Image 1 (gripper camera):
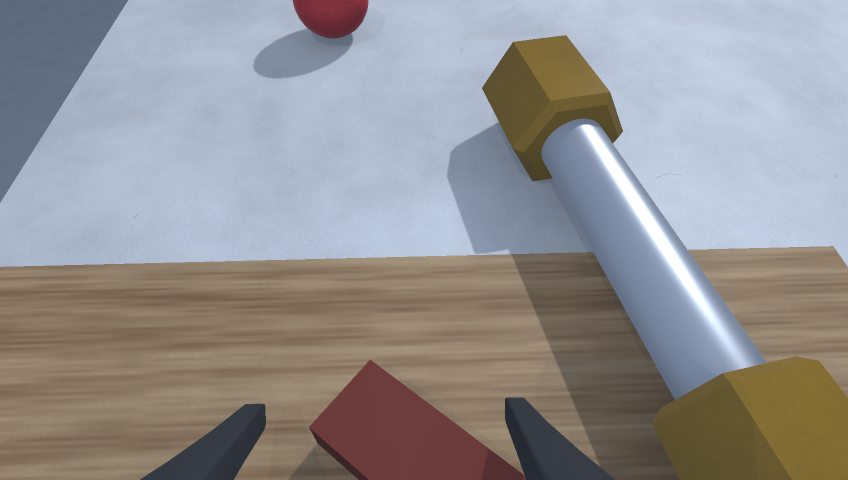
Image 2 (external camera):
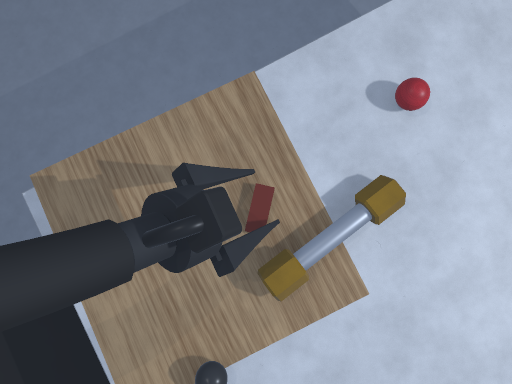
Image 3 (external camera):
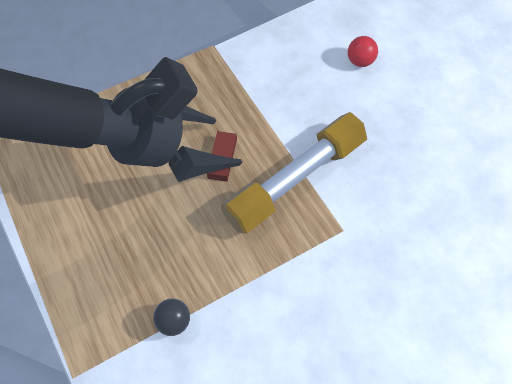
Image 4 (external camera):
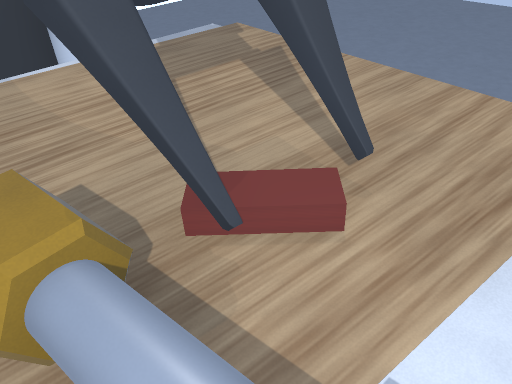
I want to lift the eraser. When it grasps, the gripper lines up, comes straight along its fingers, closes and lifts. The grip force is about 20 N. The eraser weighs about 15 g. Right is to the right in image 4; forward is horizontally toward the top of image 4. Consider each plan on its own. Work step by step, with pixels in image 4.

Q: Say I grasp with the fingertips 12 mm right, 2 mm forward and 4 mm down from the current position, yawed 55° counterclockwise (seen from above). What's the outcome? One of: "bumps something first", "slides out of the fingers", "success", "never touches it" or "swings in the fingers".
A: Open fingertips: (321, 150) and (357, 248)
Their height above the table: 10 mm
Way in: clear.
The fingers overlap it by 8 mm from their tips.
Width at the pads: 24 mm
Once gripped, the pads press on it head-on.
Weight: about 15 g
Center of mass: (263, 200)
The pads can hold that.
Answer: success

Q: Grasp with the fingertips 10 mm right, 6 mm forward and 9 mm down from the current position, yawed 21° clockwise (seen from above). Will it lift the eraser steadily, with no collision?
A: Open fingertips: (255, 214) and (401, 181)
Their height above the table: 5 mm
Way in: a finger hits the eraser at (244, 182).
Answer: No.

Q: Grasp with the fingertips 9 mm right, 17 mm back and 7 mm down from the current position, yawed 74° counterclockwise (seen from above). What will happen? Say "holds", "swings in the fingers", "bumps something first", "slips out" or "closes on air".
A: Open fingertips: (296, 185) and (393, 295)
Their height above the table: 7 mm
Way in: a finger hits the eraser at (274, 179).
Answer: bumps something first
